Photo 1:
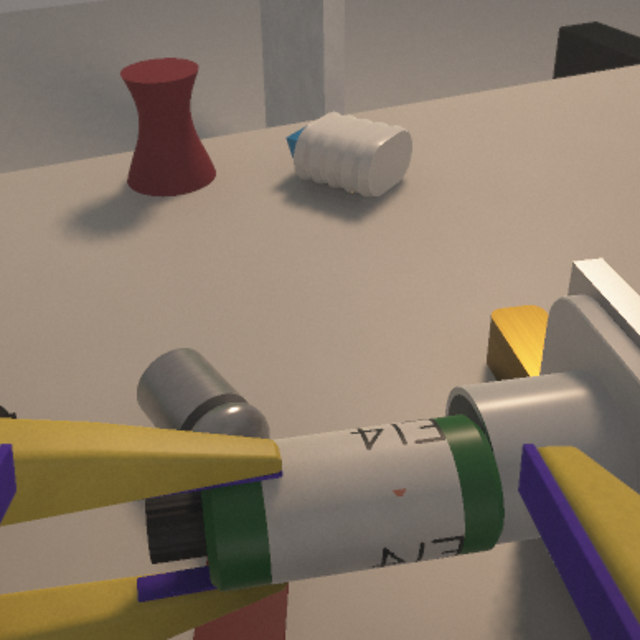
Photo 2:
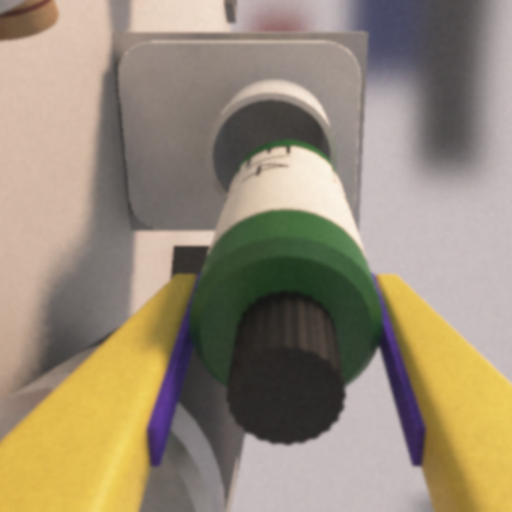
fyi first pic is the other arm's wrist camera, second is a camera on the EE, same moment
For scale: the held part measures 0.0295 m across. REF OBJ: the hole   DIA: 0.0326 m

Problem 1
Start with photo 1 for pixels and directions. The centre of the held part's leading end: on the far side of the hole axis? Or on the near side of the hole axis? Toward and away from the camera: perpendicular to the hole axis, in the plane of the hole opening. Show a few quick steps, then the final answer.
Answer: Photo 1: leading end at (481,479), hole at (470,464)
Photo 2: leading end at (286,189), hole at (271,158)
Let g be the gap along the axis, d the offset away from photo 1's camera, and s the offset downward in photo 1
s ≈ 3.7 mm
In photo 1 it looks -1.7 mm out along the axis: 0.96 g + 0.29 d = -1.7
In photo 2 it looks 4.9 mm across the axis (right is positive): -0.81 d - 0.59 s = 4.9
Solving: g = 0.9 mm, d = -8.7 mm
Final answer: Near side
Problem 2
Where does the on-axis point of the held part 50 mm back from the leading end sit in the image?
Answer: (261,511)
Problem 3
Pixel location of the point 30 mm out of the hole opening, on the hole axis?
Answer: (346,481)
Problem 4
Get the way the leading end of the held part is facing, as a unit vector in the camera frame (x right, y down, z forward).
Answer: [0.99, -0.11, 0.10]
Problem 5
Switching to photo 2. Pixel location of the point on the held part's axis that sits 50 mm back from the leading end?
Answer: (286,287)
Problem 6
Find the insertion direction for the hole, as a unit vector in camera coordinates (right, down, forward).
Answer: [0.00, -0.26, 0.97]
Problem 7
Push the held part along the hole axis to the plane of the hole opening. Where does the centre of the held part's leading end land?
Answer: (286,188)
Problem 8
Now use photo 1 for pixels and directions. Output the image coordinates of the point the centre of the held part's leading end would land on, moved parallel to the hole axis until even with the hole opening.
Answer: (485,479)
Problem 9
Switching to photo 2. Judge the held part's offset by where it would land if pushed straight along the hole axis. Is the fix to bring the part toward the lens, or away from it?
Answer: Toward the lens, 8.5 mm.
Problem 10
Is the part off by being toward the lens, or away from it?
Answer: Away from the lens, 8.5 mm.
